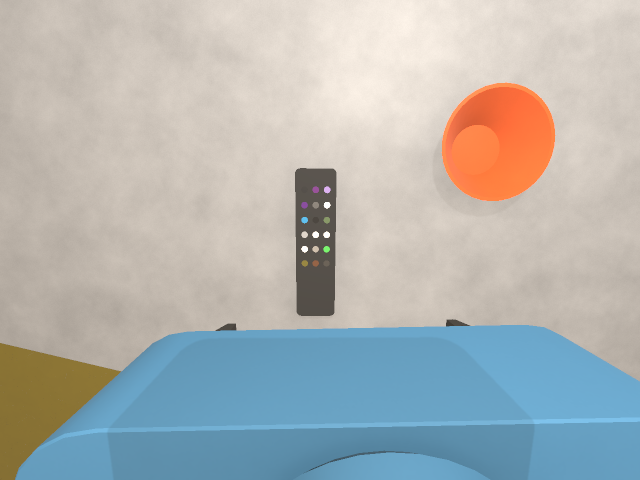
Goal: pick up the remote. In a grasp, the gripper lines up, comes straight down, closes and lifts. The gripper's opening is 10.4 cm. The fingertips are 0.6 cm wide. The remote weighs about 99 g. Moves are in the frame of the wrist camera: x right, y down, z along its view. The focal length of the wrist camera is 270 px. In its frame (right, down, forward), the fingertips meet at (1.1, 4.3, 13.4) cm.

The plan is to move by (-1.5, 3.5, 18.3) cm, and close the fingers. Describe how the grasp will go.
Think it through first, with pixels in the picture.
Open fingertips: (272, 307) and (360, 305)
Their height above the table: 0.9 cm
Way in: clear.
The fingers overlap it by 0.8 cm from their tips.
Width at the pads: 4.3 cm
Once gripped, the pads press on it head-on.
Weight: about 99 g
Center of mass: (315, 244), 7.5 cm horizontally from the middle of where it's gripped
The pads can hold that.
Answer: It's held firmly, and lifts cleanly.

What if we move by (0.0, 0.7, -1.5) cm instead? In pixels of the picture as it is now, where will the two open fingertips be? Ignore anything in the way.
(225, 356) and (461, 352)

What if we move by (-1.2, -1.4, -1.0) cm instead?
(203, 305) and (429, 300)

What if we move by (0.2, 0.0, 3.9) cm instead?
(257, 309) and (420, 305)

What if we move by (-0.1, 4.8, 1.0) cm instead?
(239, 413) and (434, 409)
